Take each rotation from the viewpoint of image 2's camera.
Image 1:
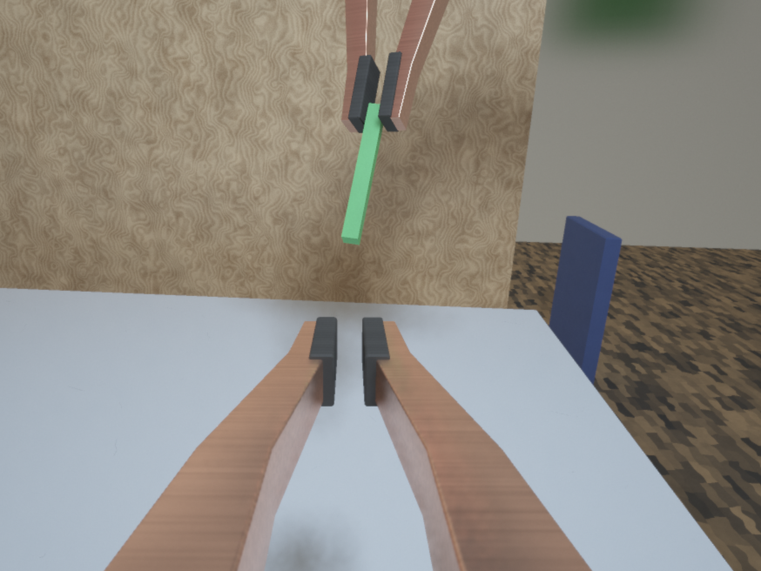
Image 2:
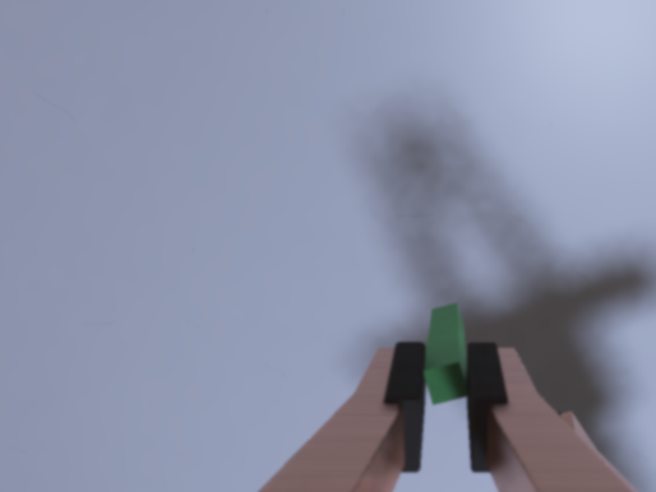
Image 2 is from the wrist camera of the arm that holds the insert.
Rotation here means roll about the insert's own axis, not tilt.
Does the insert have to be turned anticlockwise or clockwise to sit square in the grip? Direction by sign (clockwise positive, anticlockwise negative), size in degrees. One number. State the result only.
15
